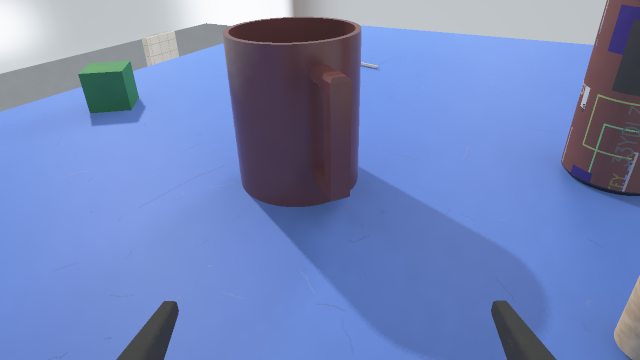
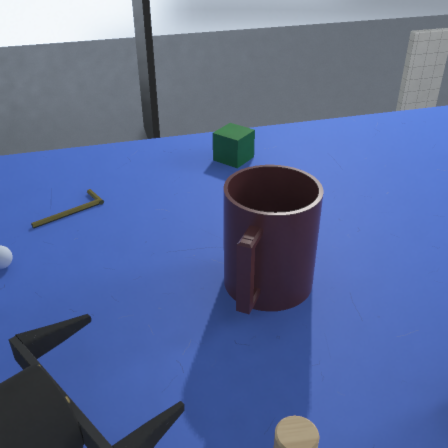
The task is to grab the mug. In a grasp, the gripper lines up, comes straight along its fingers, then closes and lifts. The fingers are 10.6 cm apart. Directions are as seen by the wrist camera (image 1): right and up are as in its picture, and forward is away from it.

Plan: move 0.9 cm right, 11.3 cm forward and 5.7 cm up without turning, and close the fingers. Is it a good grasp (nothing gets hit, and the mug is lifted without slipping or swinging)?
Yes
